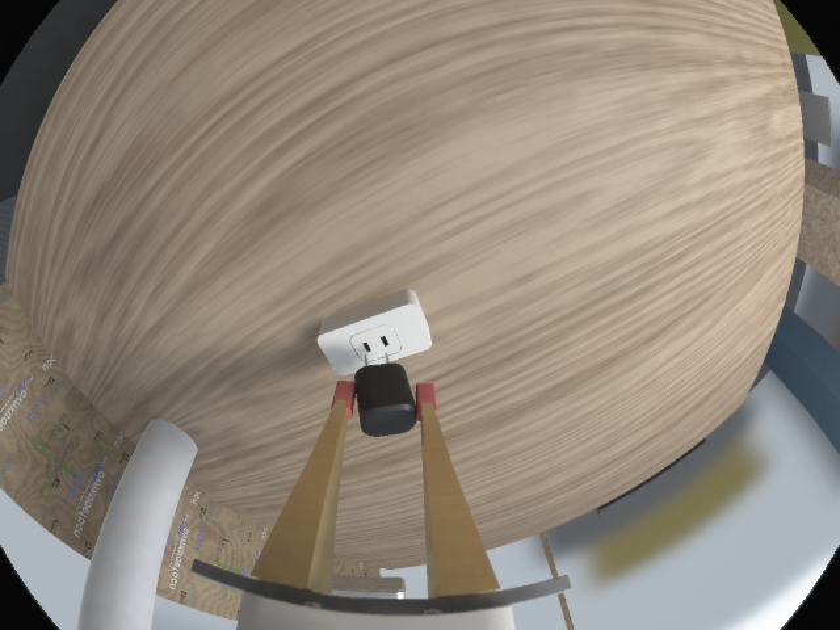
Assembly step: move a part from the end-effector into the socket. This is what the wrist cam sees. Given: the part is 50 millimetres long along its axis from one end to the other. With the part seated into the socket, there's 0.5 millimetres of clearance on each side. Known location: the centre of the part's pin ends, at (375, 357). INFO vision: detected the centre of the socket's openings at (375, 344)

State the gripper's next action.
Tilt the part's tail end 9° left and 3° towards the camera, pivoting on its tip. Turn it 22° counterclockwise, as seen from its tail end. Shift the part 0.9 mm away from the camera. Then slide it straight in.
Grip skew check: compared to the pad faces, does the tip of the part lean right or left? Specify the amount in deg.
left, 12°
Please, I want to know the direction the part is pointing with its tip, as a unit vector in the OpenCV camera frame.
[-0.24, -0.56, 0.79]
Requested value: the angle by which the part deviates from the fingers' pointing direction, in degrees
13°
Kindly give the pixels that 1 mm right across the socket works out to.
1.5
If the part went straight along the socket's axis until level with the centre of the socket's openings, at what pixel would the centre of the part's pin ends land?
(376, 343)
